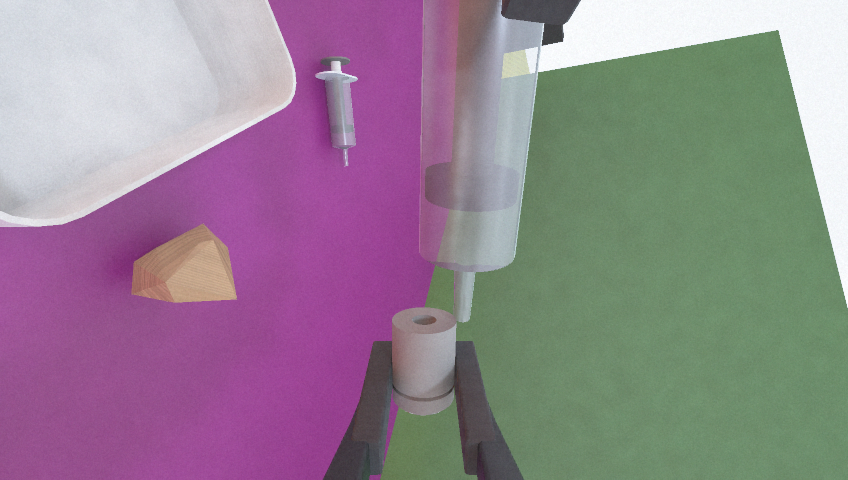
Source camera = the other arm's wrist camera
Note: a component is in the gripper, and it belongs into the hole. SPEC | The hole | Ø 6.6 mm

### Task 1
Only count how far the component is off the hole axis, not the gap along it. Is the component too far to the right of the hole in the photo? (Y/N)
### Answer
Y
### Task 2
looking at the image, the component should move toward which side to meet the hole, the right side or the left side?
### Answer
the left side
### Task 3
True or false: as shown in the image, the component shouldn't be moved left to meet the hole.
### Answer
False
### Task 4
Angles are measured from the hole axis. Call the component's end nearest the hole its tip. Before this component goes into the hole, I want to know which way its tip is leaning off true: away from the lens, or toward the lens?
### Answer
Away from the lens
